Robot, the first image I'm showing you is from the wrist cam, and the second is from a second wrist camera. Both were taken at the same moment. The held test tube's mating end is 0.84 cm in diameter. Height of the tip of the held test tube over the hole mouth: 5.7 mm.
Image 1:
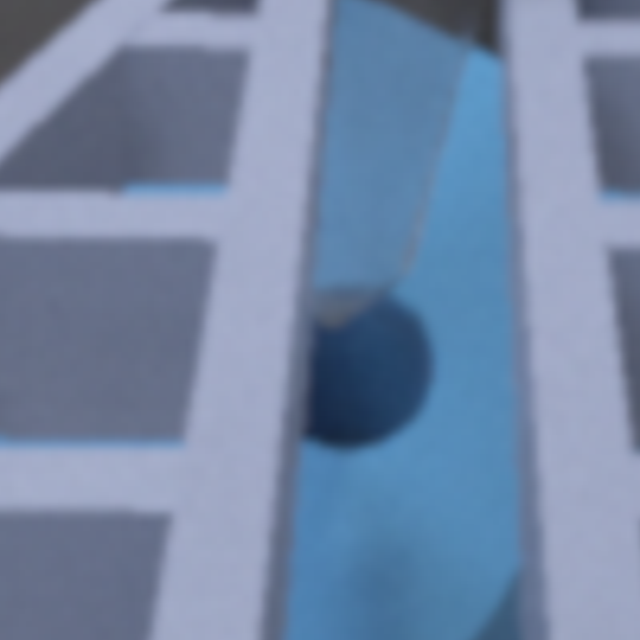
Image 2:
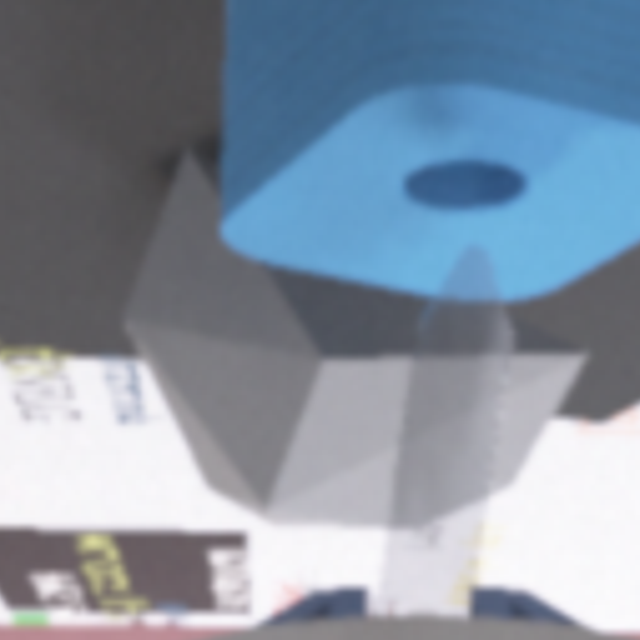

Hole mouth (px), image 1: (348, 365)
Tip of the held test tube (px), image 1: (330, 312)
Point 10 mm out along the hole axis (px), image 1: (346, 288)
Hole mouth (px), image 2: (464, 187)
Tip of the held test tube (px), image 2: (477, 249)
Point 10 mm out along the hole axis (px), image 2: (465, 291)
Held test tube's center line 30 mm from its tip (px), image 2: (428, 577)
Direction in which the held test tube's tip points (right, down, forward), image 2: [0.15, -0.98, 0.14]
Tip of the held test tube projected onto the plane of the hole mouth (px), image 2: (476, 190)
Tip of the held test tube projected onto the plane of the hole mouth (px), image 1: (331, 355)
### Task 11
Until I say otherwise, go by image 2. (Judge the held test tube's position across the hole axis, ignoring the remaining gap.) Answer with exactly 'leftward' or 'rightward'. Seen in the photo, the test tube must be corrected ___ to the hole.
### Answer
leftward
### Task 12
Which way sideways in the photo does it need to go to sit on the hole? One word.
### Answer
left
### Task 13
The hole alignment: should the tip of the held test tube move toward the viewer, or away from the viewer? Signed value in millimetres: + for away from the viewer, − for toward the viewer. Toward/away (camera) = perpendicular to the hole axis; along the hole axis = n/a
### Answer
-0.7
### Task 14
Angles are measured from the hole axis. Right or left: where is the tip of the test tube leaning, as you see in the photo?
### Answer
right
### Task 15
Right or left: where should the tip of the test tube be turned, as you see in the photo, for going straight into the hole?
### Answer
left
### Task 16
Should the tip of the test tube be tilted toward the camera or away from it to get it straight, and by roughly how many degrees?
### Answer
Away from the camera, 6°
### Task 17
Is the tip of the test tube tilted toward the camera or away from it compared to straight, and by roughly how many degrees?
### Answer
Toward the camera, 6°
